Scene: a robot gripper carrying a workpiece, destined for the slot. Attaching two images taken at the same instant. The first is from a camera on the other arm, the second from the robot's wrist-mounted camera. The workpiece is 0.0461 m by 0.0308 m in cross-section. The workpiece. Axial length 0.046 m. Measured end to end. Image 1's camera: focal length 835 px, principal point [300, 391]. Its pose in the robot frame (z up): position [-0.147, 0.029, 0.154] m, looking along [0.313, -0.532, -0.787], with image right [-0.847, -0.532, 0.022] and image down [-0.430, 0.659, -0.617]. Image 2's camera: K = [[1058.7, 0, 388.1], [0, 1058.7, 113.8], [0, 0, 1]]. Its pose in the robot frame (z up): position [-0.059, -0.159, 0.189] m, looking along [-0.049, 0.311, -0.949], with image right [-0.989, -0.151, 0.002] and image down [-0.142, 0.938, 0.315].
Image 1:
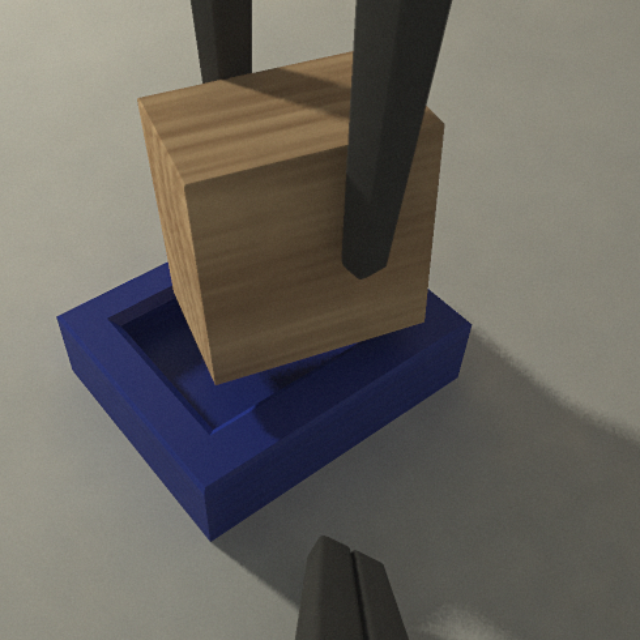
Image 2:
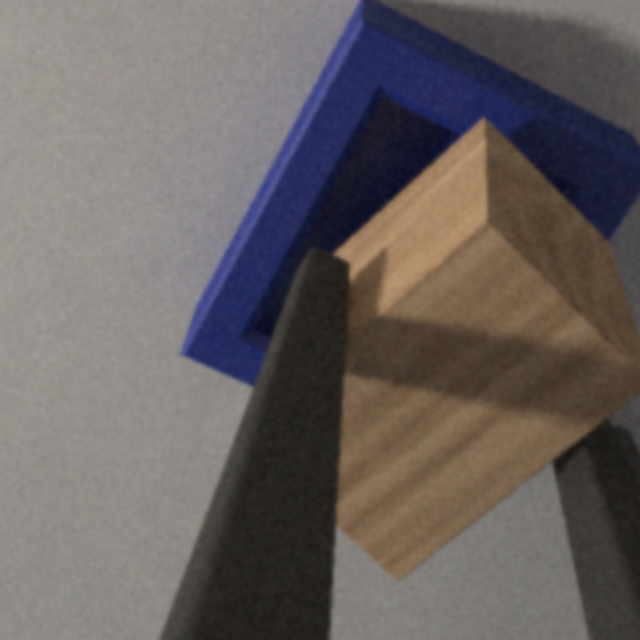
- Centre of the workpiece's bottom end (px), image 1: [295, 307]
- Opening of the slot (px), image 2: [405, 265]
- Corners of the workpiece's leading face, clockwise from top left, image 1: [173, 292], [363, 240], [424, 323], [215, 386]
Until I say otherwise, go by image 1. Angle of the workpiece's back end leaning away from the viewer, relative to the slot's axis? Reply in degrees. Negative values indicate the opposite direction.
4
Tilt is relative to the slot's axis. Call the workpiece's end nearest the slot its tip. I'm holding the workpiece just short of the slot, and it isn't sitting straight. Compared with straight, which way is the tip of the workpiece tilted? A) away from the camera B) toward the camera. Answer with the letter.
B
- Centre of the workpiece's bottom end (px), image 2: [448, 266]
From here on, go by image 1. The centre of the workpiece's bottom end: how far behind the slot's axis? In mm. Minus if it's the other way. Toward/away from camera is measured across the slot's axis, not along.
-1.5
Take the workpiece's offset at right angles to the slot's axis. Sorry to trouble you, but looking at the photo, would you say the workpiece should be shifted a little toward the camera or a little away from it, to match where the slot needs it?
away
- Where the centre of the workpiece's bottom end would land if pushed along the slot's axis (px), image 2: [447, 256]
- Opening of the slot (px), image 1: [261, 315]
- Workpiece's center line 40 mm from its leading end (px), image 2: [441, 386]
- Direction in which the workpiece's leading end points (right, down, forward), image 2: [0.08, -0.27, 0.96]
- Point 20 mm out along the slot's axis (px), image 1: [259, 247]
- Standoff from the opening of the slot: 4.1 mm
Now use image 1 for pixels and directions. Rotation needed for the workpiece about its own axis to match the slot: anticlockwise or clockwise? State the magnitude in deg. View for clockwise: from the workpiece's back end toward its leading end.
Anticlockwise, 17°
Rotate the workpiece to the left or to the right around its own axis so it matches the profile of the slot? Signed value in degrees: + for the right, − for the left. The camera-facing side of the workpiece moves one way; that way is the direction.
17
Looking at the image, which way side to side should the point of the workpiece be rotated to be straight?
Left
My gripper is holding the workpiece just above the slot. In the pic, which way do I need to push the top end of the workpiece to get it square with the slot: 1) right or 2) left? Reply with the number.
1
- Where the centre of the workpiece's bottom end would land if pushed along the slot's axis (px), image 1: [295, 320]
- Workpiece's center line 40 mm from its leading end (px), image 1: [287, 141]
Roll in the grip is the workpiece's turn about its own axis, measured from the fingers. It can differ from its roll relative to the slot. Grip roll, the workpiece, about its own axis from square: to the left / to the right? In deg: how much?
Left, 17°
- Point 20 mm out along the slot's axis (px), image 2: [407, 321]
